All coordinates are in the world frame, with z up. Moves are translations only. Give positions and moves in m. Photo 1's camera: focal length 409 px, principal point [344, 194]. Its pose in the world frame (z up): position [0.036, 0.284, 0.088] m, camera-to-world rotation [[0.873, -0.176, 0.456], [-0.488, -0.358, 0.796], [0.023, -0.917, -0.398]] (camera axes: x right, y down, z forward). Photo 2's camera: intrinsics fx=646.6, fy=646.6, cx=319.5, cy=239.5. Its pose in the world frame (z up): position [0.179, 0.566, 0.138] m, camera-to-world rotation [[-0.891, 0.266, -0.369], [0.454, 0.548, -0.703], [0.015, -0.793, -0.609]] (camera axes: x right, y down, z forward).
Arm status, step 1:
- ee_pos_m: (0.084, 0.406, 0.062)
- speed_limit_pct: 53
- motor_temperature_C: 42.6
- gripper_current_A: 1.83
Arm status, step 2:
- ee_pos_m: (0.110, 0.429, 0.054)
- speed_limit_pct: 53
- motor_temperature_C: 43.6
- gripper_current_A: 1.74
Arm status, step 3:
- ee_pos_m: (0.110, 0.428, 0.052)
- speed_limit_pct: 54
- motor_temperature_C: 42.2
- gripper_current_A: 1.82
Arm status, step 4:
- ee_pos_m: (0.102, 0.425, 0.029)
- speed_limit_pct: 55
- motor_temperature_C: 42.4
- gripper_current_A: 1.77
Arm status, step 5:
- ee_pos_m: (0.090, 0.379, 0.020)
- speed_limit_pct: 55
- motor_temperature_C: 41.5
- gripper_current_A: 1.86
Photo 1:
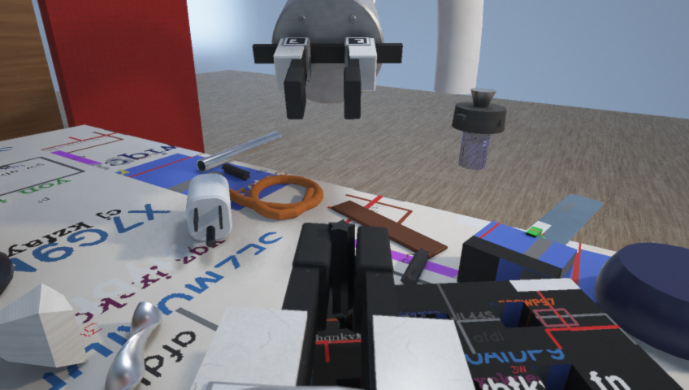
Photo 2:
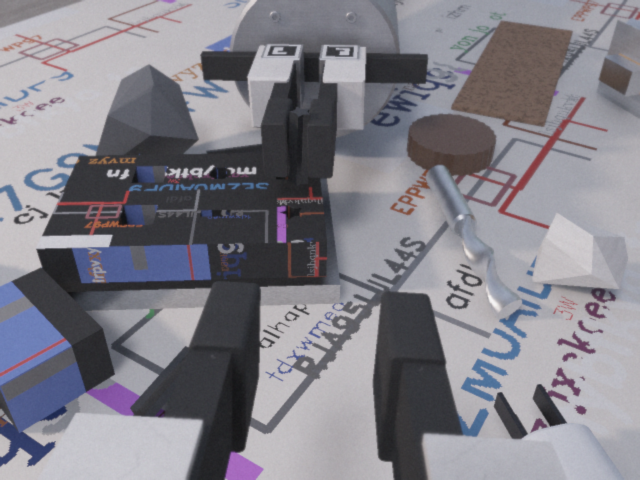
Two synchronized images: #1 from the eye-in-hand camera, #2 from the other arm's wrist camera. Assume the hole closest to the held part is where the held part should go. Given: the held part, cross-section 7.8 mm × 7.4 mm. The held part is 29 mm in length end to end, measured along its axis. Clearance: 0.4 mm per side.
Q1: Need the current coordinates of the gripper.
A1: (0.090, 0.379, 0.020)
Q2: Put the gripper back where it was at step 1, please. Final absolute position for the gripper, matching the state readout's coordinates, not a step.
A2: (0.084, 0.406, 0.062)
